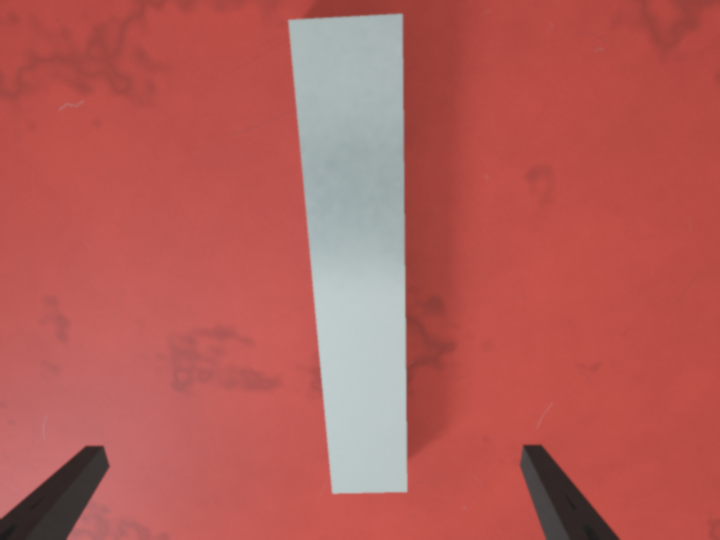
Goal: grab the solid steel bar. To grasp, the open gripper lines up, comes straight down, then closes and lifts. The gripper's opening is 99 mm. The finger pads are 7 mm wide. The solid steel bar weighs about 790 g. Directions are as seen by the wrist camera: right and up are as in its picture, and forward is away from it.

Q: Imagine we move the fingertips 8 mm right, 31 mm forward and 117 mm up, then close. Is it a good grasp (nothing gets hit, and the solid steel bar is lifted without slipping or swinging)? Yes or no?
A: No
